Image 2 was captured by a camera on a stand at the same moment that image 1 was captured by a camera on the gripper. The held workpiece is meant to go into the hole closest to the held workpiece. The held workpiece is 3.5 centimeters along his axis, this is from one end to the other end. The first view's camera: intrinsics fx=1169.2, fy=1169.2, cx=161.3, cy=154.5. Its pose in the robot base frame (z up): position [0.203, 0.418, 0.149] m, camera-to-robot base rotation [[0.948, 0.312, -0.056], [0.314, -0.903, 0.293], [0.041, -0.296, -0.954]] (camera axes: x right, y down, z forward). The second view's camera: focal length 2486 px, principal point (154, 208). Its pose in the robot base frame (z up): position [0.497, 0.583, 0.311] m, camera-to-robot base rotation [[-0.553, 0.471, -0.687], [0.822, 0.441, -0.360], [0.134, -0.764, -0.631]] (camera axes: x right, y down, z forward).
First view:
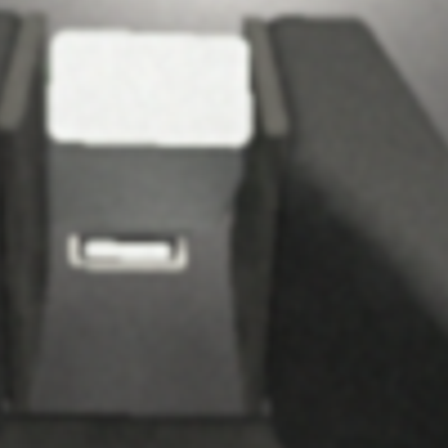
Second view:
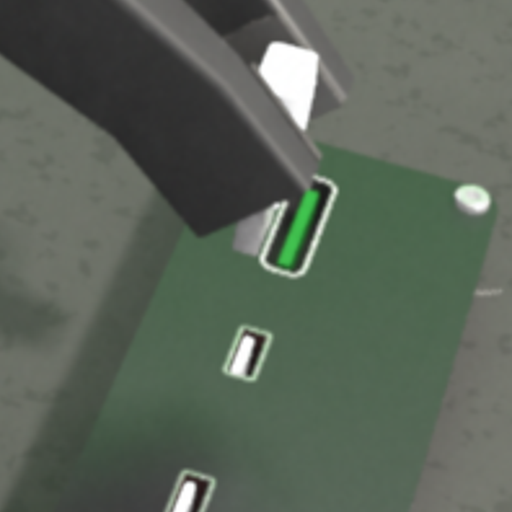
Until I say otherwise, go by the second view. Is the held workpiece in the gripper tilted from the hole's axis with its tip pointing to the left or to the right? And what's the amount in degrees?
Right, 0.2°
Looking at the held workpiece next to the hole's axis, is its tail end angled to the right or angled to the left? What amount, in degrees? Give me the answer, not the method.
Left, 0.2°
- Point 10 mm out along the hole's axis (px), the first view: (130, 222)
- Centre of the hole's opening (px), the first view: (128, 242)
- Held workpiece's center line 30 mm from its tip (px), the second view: (280, 95)
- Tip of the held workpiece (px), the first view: (131, 215)
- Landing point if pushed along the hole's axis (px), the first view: (127, 272)
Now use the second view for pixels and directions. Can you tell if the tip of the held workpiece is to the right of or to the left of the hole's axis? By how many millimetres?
Left, 4 mm
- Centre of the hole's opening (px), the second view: (247, 353)
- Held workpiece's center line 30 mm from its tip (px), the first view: (146, 113)
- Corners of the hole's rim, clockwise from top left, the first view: (77, 221), (180, 223), (180, 263), (76, 261)
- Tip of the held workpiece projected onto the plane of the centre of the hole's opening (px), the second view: (228, 347)
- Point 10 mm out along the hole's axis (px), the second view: (256, 311)
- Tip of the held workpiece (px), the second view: (252, 232)
